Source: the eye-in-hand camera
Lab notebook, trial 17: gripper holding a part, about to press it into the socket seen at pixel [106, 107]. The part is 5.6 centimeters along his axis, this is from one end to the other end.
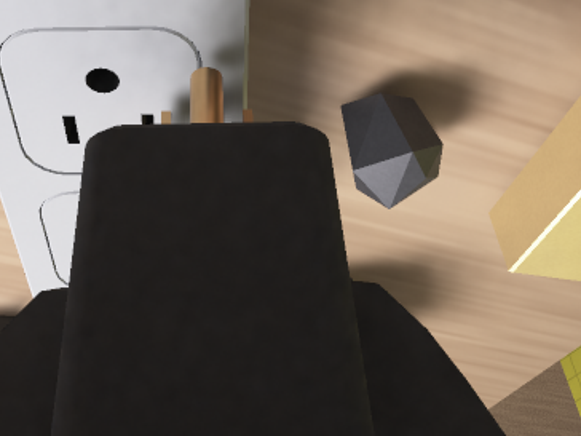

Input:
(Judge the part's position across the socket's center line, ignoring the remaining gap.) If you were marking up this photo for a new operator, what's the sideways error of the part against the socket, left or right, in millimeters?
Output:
Right, 15.6 mm
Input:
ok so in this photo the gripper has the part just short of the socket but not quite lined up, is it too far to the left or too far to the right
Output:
too far to the right
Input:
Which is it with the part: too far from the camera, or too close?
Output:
Too close to the camera, 5.2 mm.
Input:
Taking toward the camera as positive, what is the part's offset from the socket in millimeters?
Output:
5.2 mm
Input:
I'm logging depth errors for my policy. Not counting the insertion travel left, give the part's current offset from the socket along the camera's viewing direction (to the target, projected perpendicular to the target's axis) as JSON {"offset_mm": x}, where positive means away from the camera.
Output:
{"offset_mm": -5.2}
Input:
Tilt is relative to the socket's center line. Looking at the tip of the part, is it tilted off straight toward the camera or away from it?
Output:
Toward
